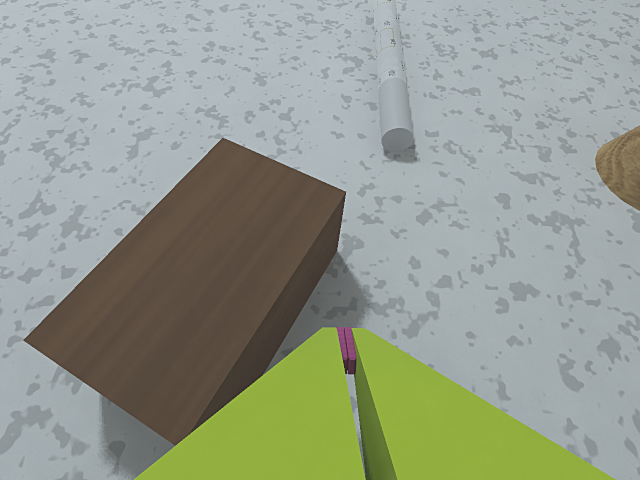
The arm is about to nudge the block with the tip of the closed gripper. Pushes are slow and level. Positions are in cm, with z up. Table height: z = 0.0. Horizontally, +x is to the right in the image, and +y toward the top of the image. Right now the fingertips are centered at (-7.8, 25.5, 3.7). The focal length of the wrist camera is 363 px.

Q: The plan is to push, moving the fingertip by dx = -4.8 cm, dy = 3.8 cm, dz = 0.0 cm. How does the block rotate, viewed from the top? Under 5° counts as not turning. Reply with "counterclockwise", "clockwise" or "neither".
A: counterclockwise

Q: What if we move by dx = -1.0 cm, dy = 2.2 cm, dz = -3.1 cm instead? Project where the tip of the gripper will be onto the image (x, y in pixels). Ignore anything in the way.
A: (308, 301)

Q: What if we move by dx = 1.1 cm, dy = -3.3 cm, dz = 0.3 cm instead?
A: (395, 473)
